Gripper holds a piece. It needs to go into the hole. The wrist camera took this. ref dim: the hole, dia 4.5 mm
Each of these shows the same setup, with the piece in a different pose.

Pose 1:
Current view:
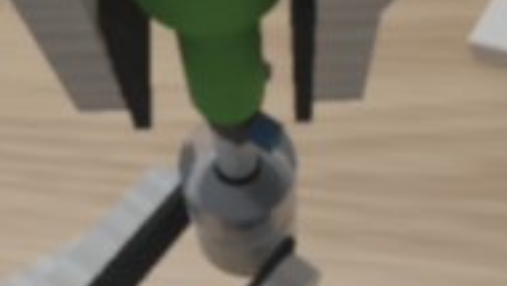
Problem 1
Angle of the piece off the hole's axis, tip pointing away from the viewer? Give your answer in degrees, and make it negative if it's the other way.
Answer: 0

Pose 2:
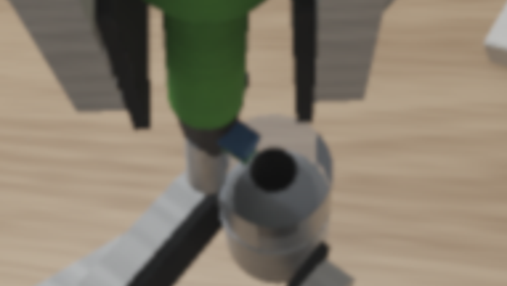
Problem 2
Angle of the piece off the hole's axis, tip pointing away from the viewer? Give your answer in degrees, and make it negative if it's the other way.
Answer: -3

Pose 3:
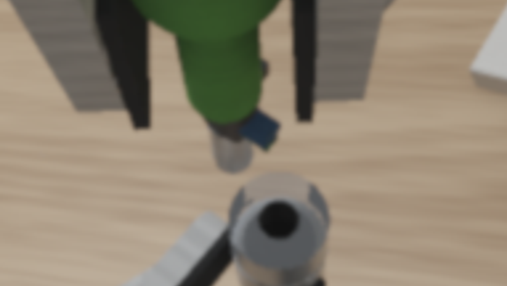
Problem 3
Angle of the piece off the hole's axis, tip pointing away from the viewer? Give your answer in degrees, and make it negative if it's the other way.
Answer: +1

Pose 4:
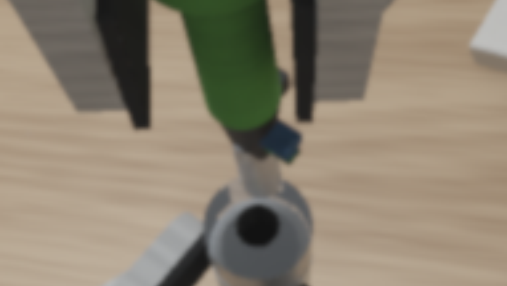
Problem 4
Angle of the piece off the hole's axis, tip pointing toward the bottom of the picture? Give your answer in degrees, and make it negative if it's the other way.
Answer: +7

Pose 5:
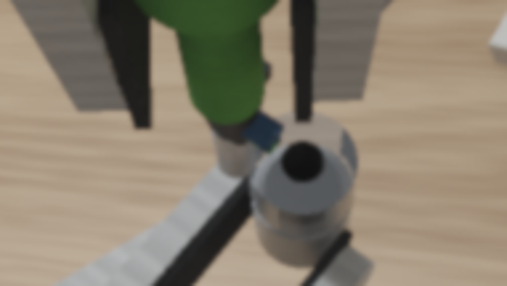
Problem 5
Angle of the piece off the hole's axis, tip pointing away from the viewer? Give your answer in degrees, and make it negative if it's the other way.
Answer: 0
